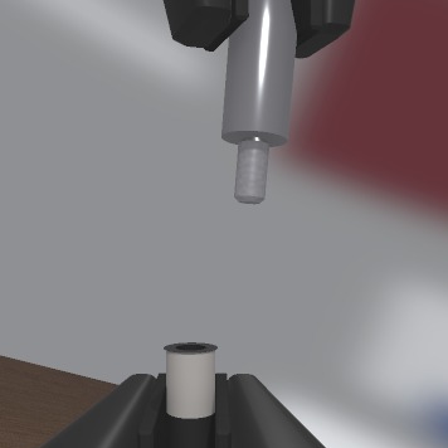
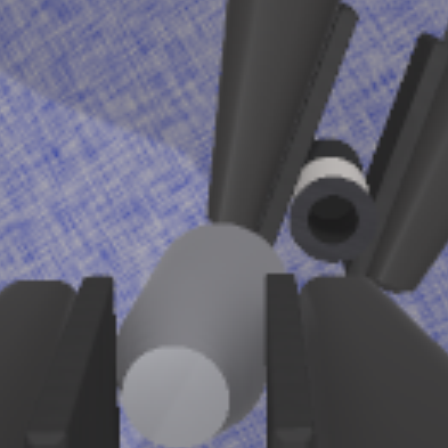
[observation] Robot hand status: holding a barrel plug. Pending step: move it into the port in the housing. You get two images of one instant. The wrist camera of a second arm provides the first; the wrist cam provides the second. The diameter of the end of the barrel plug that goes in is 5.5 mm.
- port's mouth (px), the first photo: (190, 347)
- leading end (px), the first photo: (249, 202)
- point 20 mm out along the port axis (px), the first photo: (190, 238)
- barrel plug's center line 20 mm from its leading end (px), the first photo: (258, 86)
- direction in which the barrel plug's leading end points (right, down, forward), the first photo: [-0.08, 0.99, 0.09]
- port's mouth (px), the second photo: (333, 219)
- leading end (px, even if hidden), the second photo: (236, 252)
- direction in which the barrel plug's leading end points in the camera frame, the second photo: [0.13, -0.20, 0.97]
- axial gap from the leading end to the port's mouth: 0.0263 m
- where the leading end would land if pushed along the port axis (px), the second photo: (244, 187)
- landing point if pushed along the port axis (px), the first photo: (247, 347)
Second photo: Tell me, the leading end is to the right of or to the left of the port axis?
left
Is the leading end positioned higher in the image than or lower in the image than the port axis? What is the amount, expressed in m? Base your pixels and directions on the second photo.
0.0036 m higher
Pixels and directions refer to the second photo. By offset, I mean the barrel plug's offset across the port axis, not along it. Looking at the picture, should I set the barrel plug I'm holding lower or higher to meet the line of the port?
lower
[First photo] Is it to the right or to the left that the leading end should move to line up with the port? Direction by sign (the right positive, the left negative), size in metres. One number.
-0.0106
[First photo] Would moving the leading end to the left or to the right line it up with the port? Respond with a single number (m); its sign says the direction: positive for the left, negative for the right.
0.0106
